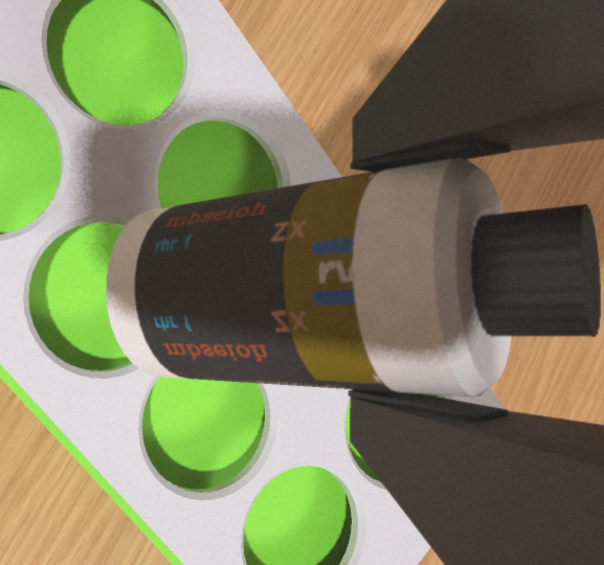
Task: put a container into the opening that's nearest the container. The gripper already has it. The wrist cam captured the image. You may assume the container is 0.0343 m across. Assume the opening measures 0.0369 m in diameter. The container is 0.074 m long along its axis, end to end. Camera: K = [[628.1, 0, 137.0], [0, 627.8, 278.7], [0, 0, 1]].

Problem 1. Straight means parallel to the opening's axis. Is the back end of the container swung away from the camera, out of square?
Yes
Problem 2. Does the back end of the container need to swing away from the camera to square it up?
No
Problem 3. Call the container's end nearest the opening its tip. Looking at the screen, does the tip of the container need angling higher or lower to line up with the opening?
Higher
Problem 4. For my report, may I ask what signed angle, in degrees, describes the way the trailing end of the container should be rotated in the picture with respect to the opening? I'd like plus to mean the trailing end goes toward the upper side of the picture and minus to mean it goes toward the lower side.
-4°
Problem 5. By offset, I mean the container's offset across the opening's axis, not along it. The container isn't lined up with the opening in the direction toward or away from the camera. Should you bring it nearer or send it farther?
Nearer
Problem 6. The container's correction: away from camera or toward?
Toward the camera.
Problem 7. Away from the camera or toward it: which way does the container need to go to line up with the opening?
toward
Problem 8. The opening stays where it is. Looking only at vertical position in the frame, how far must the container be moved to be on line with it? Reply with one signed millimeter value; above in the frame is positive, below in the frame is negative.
-1.5 mm
